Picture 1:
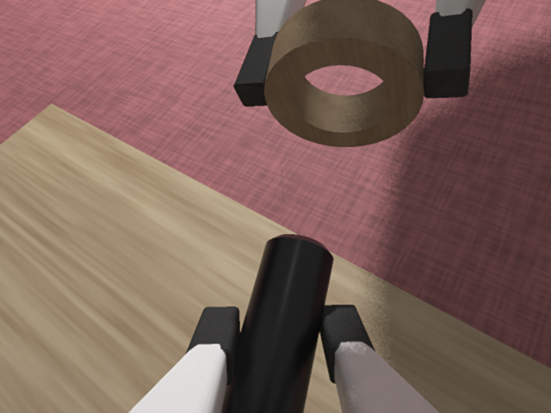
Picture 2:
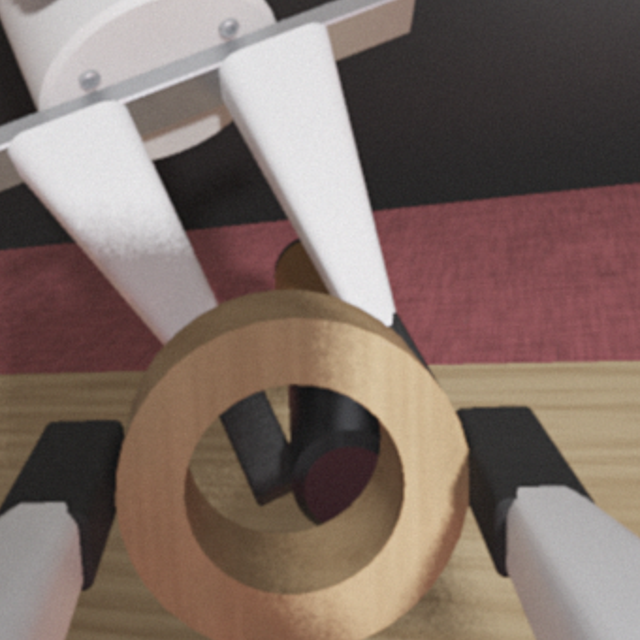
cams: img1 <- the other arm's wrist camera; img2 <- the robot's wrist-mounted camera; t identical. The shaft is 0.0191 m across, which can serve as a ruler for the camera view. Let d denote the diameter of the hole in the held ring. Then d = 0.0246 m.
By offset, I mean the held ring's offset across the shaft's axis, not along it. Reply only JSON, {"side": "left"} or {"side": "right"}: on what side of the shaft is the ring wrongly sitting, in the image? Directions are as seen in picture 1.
{"side": "right"}

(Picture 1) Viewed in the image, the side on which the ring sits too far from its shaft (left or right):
Right

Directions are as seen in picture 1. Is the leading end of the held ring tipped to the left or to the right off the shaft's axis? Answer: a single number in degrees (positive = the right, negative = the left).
6

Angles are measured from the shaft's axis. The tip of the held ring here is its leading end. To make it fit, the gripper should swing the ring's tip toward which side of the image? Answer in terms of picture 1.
Left

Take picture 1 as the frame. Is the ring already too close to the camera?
Yes

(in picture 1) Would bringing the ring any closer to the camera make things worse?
Yes

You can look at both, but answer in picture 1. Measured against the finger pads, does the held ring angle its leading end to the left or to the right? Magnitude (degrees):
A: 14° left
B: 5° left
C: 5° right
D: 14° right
C

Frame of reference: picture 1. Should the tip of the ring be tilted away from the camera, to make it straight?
No

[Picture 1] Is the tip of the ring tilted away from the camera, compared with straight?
Yes
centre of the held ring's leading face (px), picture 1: (340, 102)
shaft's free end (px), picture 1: (300, 246)
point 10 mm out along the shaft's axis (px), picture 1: (308, 215)
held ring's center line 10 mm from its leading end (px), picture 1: (344, 73)
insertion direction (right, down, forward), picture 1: [-0.25, 0.86, -0.45]
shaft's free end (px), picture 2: (349, 489)
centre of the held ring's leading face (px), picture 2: (284, 441)
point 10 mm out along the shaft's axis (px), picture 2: (355, 522)
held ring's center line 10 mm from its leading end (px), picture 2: (292, 477)
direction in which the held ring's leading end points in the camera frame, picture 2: [-0.07, -0.14, 0.99]
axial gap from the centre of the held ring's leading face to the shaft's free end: 30 mm
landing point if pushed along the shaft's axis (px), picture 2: (281, 354)
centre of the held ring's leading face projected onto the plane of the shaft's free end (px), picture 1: (317, 204)
